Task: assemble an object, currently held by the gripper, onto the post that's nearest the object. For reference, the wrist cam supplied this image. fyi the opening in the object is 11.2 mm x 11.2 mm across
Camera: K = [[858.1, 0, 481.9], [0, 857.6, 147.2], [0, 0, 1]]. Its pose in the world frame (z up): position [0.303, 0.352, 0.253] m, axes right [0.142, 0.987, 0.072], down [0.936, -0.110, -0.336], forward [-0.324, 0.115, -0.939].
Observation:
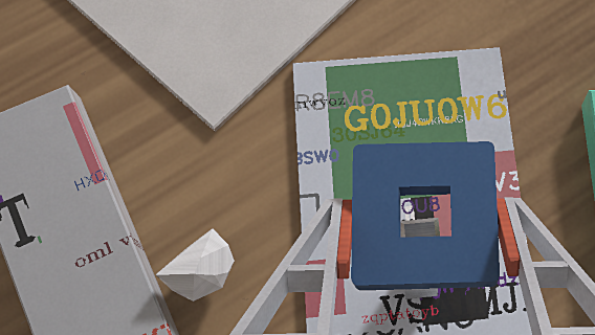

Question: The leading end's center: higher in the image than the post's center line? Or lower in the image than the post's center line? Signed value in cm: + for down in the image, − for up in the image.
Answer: -0.2
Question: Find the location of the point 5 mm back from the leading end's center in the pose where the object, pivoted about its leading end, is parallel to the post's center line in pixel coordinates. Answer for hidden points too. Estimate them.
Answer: (426, 213)
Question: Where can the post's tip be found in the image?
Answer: (420, 237)
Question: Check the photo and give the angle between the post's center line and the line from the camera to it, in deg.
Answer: 14 degrees
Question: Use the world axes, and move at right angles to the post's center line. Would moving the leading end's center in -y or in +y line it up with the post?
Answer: -y
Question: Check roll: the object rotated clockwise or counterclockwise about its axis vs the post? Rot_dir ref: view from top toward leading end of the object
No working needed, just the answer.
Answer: clockwise
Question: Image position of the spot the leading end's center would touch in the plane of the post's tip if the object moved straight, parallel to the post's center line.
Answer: (425, 228)
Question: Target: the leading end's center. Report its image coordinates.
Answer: (425, 219)
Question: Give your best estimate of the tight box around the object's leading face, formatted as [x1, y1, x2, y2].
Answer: [354, 151, 498, 291]
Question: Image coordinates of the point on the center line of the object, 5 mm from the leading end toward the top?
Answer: (425, 213)
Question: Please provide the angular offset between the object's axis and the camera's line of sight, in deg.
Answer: 14 degrees
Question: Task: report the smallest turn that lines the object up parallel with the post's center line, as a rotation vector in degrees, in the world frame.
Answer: [-2, 0, 0]
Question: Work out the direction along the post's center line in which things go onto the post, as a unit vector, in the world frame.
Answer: [0.00, 0.00, -1.00]
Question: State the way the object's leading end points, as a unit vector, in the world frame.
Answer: [-0.01, 0.04, -1.00]
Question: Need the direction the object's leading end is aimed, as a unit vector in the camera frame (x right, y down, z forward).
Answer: [-0.03, 0.33, 0.95]
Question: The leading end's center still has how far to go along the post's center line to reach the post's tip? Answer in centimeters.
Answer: Can't tell exactly from nearly end-on: probably 0 to 2 cm. A look from the side would settle it.
